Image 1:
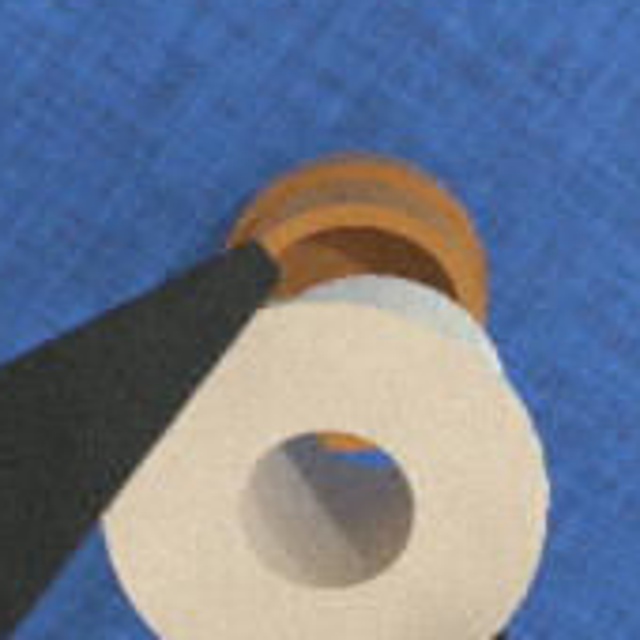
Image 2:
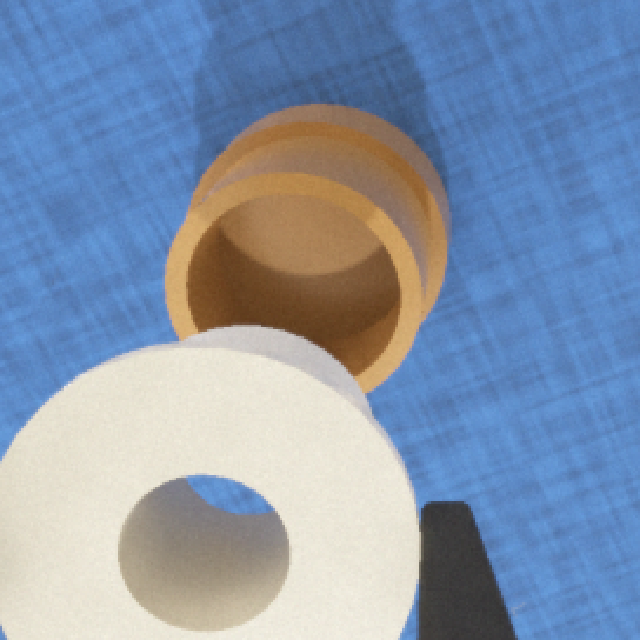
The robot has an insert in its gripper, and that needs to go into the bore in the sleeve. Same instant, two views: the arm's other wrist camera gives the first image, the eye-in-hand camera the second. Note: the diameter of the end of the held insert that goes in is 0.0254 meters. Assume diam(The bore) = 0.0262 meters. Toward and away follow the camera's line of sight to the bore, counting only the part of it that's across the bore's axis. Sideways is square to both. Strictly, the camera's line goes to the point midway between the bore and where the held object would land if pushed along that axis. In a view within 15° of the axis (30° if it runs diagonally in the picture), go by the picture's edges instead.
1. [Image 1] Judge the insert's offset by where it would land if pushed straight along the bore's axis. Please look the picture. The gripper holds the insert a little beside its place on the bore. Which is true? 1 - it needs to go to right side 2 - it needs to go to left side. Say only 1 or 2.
2
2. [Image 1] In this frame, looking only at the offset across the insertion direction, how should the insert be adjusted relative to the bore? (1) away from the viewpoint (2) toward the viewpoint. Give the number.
1
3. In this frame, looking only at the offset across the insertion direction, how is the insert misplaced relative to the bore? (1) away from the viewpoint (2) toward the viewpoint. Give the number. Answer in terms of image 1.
2
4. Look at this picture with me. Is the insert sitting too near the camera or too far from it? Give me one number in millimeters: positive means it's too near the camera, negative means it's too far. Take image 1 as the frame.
+2.8 mm
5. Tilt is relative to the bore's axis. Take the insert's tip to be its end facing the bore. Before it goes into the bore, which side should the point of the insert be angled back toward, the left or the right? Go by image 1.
It should be angled back toward the left.
